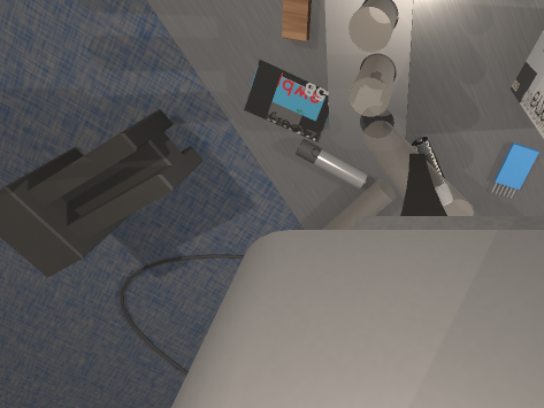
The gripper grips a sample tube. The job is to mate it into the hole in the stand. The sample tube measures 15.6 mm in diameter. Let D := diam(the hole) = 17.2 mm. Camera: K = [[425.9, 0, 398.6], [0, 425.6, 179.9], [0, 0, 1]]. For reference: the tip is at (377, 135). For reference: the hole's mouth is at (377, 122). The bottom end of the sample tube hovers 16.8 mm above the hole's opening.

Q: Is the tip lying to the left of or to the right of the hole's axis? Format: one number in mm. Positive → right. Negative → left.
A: 2

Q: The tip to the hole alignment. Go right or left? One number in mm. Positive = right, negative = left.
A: -2

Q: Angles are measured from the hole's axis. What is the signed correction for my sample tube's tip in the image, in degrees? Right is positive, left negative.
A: 23.8°

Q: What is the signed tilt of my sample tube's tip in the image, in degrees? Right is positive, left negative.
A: -23.8°
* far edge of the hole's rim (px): (373, 137)
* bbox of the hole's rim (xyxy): [360, 105, 394, 138]
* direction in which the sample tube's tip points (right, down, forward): [-0.37, -0.46, 0.80]
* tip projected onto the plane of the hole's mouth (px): (380, 122)
